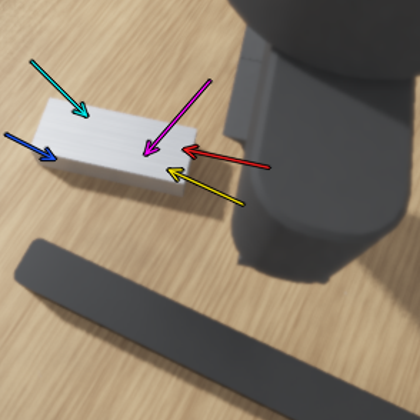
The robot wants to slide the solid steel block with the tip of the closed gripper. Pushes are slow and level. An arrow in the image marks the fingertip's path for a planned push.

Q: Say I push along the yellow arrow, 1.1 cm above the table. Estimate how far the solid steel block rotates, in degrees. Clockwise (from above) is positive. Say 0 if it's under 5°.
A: 0
